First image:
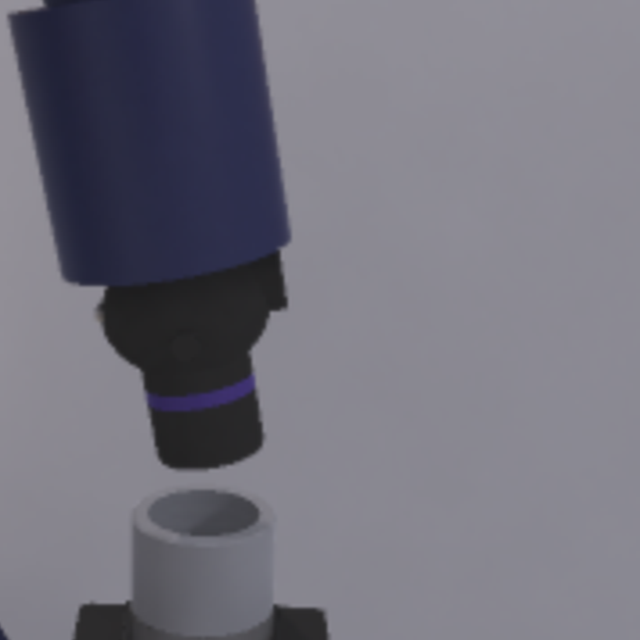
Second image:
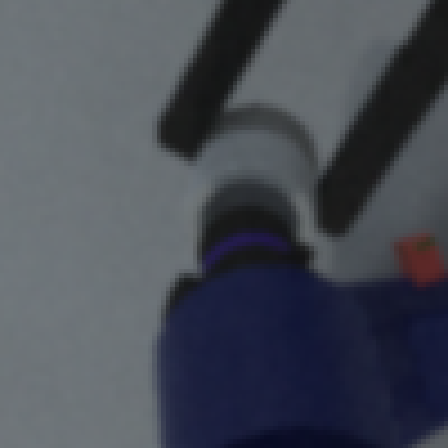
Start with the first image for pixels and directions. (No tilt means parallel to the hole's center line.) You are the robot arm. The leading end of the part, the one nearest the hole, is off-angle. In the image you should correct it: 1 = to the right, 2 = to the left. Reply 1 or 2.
2
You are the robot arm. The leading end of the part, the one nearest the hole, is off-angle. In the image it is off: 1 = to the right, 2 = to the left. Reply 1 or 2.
1
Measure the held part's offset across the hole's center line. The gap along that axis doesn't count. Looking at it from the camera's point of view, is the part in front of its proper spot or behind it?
front
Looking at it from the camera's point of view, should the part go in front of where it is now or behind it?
behind
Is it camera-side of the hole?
Yes.
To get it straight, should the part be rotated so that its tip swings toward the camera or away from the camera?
Away from the camera
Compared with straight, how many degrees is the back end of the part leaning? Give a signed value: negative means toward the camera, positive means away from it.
+2°
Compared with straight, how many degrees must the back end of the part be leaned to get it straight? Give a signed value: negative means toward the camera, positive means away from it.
-2°
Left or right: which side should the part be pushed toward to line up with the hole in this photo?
left
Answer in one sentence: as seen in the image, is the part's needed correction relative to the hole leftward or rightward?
Its needed correction is leftward.
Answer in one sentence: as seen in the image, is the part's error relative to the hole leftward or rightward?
Its error is rightward.
